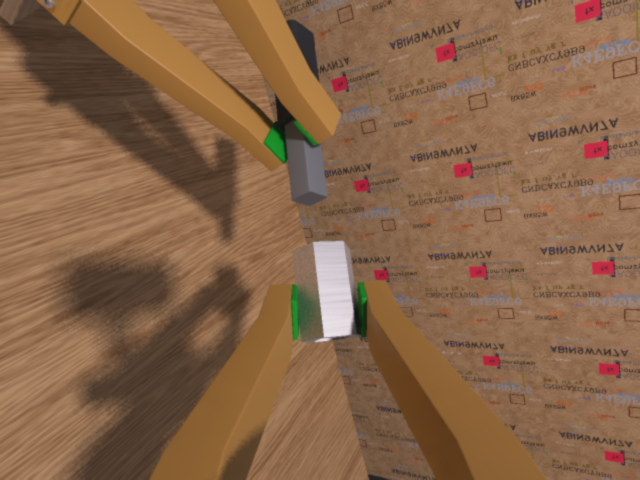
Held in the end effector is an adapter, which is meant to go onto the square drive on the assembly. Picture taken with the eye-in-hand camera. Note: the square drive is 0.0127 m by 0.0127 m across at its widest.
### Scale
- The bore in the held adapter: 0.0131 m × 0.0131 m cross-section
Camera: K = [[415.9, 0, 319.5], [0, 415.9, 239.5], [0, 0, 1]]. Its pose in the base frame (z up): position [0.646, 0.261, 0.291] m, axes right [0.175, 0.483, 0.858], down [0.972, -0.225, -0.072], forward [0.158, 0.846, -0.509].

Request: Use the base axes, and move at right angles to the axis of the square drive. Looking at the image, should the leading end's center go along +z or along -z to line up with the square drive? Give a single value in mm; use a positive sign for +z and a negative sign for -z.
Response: -5.6
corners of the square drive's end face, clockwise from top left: (290, 200), (310, 191), (328, 197), (309, 206)
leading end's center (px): (321, 249)

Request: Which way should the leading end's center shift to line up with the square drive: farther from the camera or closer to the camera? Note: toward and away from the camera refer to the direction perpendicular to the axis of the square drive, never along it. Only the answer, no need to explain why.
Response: farther

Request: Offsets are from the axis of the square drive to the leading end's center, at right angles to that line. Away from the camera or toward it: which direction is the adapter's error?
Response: Toward the camera.

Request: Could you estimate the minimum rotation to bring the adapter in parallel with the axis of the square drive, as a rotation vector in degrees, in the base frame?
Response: [0, 0, 0]
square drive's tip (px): (309, 198)
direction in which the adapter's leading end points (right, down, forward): [-0.12, -0.94, 0.31]
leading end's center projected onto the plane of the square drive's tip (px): (314, 192)

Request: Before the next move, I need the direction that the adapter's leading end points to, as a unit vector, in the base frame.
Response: [-0.89, 0.42, -0.19]

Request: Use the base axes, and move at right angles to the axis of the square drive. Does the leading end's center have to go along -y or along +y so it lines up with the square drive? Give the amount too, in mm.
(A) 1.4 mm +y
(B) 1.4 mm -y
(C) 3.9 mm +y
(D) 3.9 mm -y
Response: C
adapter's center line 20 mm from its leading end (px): (326, 294)
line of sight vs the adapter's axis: 73°

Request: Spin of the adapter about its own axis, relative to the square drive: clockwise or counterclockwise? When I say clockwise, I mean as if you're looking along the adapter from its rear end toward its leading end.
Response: counterclockwise
